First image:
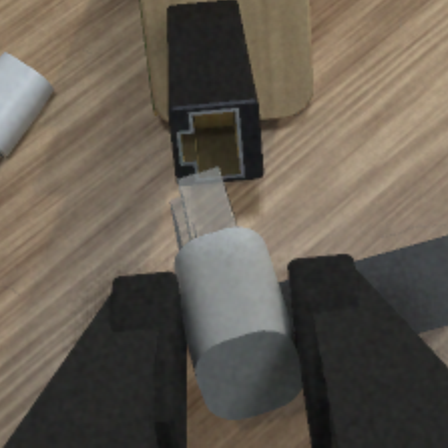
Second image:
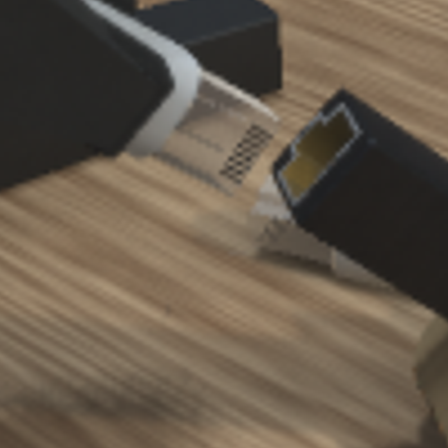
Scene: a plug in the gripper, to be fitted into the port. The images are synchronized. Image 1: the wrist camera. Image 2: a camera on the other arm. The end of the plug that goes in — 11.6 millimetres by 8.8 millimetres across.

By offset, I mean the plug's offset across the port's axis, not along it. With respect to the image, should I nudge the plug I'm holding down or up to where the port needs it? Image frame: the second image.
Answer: up

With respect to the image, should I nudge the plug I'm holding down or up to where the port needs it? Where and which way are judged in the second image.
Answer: up

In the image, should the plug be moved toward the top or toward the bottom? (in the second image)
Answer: Top

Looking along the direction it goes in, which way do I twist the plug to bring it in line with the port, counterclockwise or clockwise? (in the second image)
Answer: Twist it 10° clockwise.

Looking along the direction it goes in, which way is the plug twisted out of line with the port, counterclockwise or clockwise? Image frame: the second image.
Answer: It's twisted 10° counterclockwise out of line.

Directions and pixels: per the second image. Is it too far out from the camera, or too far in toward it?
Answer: Too far out from the camera, 3.8 mm.

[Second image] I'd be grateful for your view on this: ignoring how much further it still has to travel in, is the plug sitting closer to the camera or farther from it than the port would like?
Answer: farther

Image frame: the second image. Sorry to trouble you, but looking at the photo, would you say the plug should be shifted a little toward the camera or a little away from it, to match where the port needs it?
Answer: toward

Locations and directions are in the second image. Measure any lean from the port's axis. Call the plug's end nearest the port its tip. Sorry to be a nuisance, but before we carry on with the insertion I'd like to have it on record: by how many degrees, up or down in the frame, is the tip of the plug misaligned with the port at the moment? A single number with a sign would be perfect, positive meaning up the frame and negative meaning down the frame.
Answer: +4°

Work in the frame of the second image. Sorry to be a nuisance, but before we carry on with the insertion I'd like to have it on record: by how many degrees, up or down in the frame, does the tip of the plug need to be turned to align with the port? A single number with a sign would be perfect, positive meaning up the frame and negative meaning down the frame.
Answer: -4°

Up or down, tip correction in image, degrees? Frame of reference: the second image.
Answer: Down 4°

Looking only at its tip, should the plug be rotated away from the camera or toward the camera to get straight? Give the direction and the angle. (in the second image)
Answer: Toward the camera, 5°
